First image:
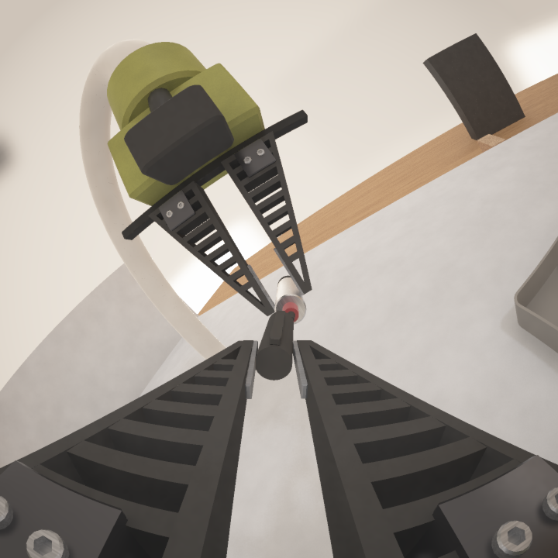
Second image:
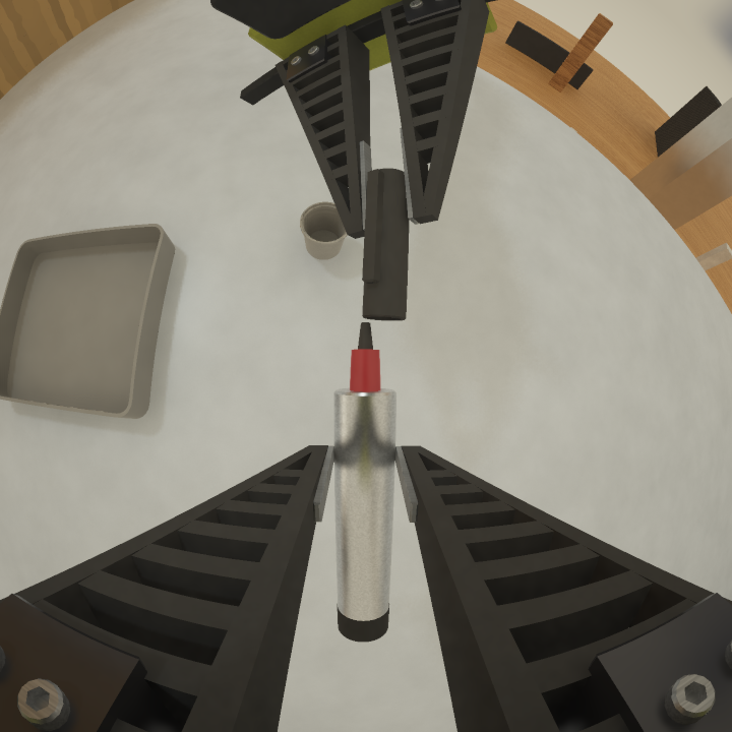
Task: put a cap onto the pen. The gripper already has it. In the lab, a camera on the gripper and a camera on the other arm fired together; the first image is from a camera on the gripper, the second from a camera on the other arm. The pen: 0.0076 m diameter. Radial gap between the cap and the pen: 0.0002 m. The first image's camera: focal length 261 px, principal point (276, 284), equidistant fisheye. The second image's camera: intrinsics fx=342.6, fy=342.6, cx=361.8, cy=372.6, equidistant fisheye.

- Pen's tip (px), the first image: (291, 319)
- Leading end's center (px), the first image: (280, 323)
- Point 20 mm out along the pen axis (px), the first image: (293, 336)
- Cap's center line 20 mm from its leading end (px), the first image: (277, 341)
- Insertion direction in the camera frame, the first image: [0.03, -0.15, 0.99]
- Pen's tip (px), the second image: (365, 322)
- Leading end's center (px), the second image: (384, 318)
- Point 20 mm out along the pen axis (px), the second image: (366, 243)
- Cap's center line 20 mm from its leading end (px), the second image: (387, 238)
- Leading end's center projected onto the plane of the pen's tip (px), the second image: (384, 322)
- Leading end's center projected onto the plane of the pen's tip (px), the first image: (280, 322)

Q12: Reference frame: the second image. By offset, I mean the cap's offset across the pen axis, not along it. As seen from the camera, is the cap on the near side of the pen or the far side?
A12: near

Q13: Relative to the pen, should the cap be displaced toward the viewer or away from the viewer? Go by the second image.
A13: Away from the viewer

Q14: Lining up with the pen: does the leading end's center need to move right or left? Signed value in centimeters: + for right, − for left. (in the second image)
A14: -0.44

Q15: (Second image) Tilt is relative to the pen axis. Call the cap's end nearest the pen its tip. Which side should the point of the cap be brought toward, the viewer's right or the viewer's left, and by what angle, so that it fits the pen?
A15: The viewer's right, 2°

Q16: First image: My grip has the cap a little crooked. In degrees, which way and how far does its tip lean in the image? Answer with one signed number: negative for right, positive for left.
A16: -3°
